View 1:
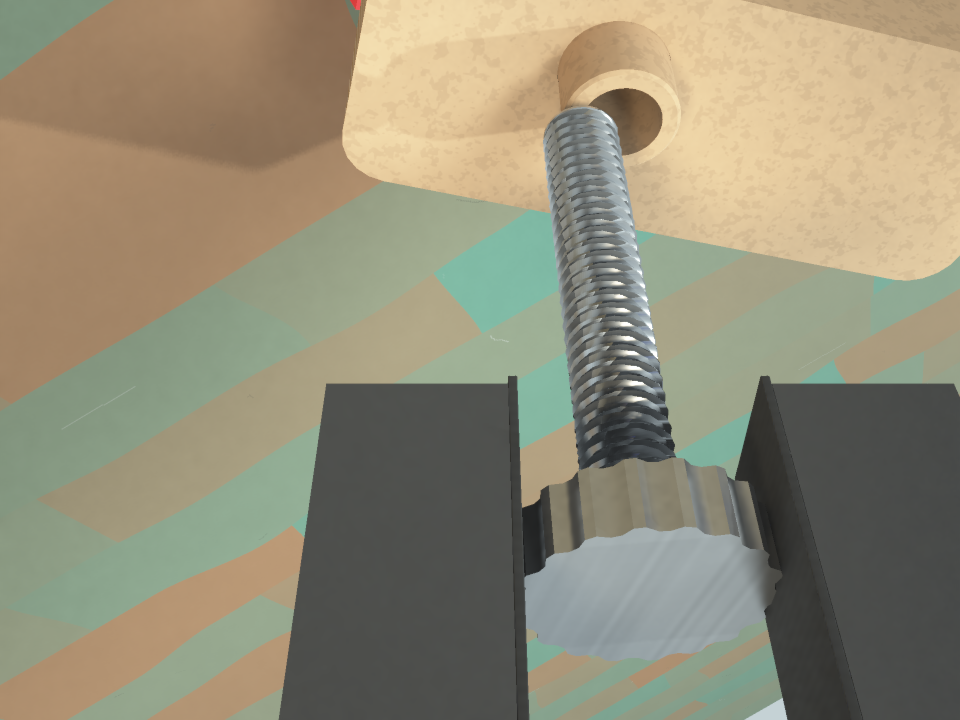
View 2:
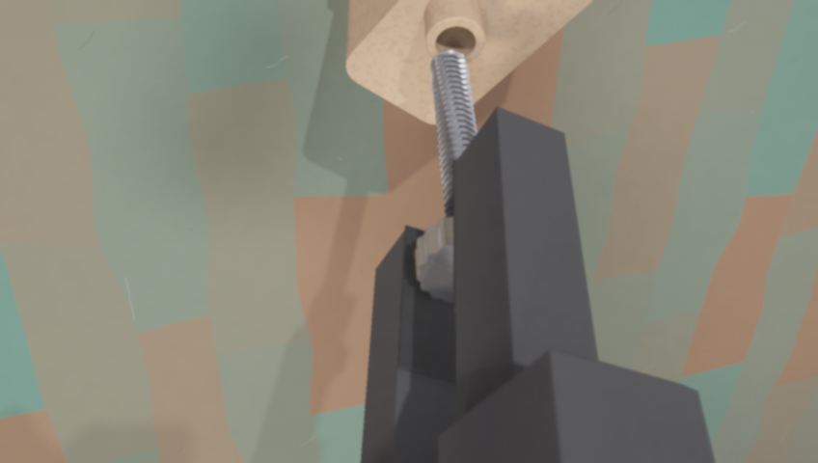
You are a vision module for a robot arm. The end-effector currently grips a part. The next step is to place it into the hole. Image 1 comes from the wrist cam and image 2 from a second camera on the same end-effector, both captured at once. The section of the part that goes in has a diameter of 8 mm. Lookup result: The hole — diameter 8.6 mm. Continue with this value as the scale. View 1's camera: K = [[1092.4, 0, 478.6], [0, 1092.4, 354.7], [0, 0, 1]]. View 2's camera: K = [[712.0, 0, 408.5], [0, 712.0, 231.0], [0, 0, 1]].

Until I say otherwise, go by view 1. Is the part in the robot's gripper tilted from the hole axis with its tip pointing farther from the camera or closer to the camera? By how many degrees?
1° closer

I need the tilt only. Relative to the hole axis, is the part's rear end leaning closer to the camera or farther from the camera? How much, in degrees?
1° farther
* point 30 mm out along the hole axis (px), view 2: (465,146)
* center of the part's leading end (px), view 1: (579,134)
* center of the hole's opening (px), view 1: (621,122)
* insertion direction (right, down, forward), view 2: [-0.02, -0.80, 0.61]
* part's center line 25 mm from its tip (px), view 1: (604,304)
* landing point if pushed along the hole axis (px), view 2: (447,59)
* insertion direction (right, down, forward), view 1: [0.00, -0.74, 0.68]
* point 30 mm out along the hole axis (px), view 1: (651,327)

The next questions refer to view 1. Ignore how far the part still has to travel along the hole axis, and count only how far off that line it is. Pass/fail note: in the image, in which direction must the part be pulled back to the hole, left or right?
Right

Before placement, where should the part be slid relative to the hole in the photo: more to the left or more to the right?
It should be slid more to the right.
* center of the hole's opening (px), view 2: (455,43)
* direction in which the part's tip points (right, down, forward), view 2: [-0.05, -0.78, 0.62]
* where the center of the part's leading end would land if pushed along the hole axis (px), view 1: (578,127)
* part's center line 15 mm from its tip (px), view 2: (454,111)
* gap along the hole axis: 1.3 mm

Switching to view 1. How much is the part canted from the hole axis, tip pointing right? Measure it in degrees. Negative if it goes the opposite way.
-1
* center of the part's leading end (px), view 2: (448,63)

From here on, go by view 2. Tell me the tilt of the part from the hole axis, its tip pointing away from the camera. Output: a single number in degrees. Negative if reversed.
1
